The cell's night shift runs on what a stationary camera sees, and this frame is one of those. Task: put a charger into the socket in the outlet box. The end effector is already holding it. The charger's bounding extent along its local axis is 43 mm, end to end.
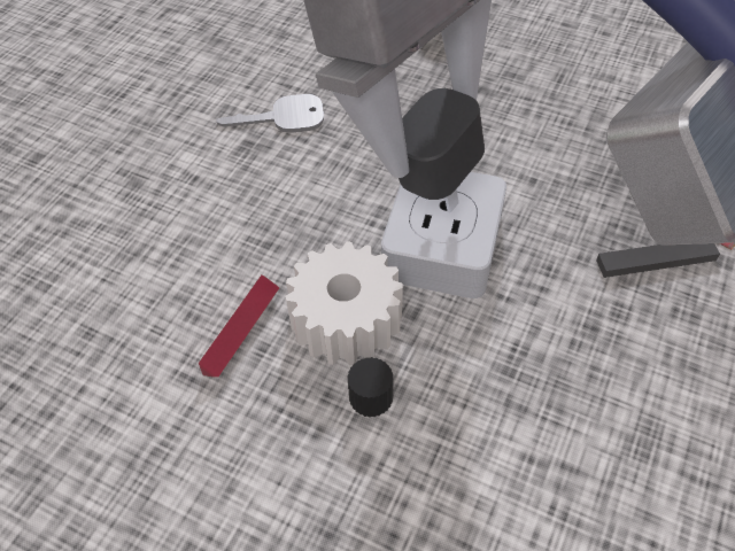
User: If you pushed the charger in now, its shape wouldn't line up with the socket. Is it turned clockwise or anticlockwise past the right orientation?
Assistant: It's turned clockwise past it.
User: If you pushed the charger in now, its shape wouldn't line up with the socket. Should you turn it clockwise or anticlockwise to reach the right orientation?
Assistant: Turn it anticlockwise.
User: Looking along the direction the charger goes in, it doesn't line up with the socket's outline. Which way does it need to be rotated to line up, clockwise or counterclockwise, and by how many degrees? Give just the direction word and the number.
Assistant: counterclockwise 23
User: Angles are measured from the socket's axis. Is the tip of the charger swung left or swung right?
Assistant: It's swung right.
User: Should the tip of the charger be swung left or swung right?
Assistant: It should be swung left.
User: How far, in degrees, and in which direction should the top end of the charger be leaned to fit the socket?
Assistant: 10° to the right
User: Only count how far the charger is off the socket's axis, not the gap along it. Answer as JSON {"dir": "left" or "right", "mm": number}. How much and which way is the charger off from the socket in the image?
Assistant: {"dir": "right", "mm": 1}
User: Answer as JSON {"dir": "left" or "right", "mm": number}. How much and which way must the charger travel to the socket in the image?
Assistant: {"dir": "left", "mm": 1}
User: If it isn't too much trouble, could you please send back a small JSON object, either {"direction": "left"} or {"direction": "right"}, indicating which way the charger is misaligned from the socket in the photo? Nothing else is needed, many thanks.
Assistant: {"direction": "right"}
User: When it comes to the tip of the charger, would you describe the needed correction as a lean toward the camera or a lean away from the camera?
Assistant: Toward
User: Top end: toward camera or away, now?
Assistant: toward
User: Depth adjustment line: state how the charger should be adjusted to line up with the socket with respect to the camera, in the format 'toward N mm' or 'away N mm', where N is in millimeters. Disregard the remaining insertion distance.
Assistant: toward 1 mm
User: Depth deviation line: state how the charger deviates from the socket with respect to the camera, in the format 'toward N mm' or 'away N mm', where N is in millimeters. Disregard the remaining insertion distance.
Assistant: away 1 mm
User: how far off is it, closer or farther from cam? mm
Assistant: farther, 1 mm
